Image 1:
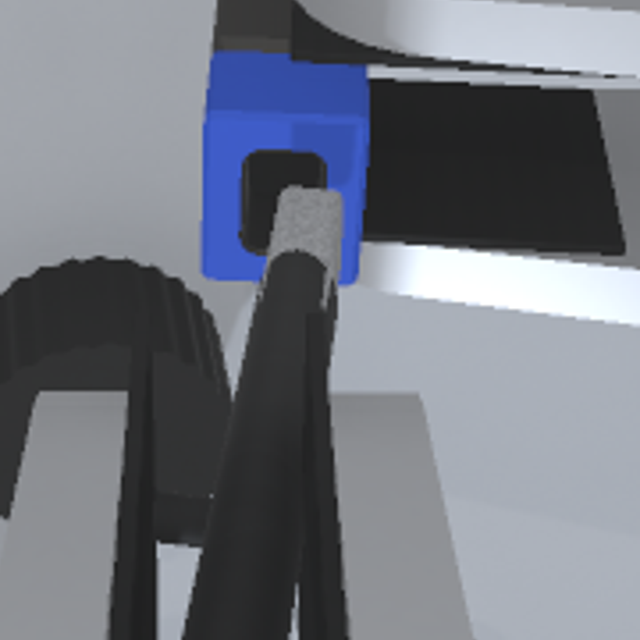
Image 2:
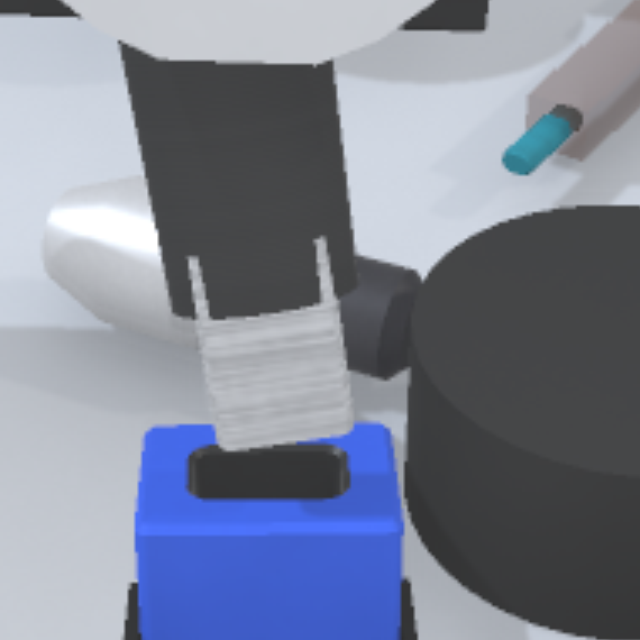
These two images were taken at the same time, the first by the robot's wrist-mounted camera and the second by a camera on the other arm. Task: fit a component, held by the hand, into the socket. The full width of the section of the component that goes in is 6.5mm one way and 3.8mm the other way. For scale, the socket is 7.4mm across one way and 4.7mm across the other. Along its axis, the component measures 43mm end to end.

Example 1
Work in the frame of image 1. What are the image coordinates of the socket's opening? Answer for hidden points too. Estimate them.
(282, 204)
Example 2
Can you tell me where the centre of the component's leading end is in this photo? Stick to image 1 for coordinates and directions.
(311, 227)
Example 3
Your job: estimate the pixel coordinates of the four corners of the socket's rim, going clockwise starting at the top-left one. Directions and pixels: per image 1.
(246, 152), (323, 155), (317, 254), (243, 251)
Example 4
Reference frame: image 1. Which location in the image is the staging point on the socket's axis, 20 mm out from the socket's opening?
(274, 417)
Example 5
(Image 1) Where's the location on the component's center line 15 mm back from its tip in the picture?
(277, 413)
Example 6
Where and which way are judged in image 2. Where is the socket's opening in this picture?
(268, 471)
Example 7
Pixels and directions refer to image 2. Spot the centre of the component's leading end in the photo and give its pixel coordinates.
(285, 427)
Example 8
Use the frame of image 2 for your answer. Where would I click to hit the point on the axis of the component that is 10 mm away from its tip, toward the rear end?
(254, 227)
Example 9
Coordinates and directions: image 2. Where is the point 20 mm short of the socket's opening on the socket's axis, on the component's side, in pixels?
(263, 79)
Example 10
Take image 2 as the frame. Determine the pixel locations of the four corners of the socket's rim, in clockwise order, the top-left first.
(194, 447), (341, 445), (345, 495), (191, 497)
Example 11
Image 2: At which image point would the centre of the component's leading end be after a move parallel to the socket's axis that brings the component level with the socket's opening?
(286, 490)
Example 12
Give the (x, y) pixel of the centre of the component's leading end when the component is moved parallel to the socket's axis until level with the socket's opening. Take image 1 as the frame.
(312, 194)
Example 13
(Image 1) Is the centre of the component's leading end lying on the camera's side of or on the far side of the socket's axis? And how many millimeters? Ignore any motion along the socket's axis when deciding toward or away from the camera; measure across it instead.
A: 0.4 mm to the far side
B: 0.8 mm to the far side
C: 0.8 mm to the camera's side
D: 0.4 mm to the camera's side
C
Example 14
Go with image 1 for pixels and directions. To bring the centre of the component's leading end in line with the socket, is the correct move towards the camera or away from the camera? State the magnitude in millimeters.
0.8 mm away
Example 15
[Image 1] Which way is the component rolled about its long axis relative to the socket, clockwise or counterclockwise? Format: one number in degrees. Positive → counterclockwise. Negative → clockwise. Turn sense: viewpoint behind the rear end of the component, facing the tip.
+1
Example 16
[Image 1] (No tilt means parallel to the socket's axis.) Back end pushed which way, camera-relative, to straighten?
Toward the camera.
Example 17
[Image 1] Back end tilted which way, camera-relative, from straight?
Away from the camera.
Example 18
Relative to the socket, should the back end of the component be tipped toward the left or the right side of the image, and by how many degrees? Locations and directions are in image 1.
Toward the right side, 6 degrees
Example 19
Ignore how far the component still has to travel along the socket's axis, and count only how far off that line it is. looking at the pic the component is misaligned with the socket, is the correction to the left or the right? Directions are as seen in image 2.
to the left
